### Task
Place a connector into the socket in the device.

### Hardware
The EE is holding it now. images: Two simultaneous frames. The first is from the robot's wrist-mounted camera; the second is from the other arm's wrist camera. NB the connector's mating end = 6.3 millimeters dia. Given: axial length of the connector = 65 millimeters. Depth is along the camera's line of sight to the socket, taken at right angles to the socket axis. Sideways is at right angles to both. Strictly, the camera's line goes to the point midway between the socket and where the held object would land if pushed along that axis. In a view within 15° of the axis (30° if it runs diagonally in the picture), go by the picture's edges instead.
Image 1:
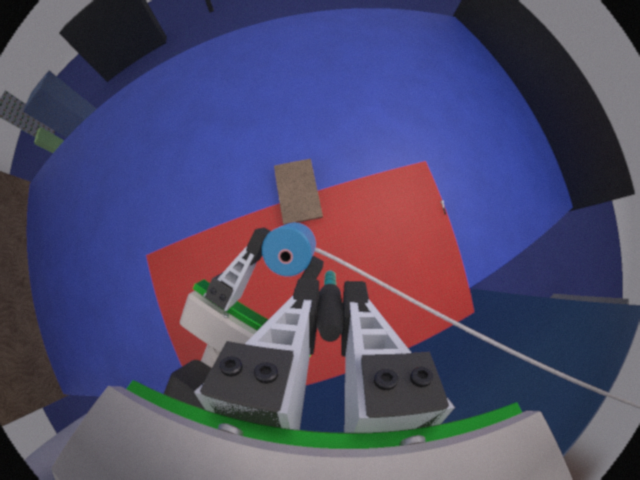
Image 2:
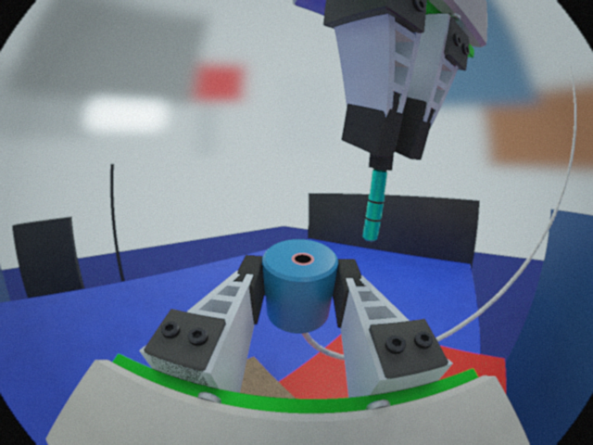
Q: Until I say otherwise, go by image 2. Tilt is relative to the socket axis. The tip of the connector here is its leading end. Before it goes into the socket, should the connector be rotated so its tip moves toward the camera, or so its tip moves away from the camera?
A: It should be rotated so its tip moves away from the camera.
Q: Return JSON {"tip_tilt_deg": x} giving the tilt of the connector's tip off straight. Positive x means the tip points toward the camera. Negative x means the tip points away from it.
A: {"tip_tilt_deg": 2}
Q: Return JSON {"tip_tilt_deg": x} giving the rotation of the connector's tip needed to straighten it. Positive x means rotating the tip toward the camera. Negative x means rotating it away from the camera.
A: {"tip_tilt_deg": -2}
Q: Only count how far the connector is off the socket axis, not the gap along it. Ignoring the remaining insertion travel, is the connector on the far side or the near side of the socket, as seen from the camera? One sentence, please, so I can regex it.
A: It is on the far side.
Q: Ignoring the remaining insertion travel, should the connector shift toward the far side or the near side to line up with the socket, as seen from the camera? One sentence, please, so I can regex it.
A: It should shift toward the near side.
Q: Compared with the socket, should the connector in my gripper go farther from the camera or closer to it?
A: It should go closer to the camera.
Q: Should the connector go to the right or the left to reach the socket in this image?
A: The left
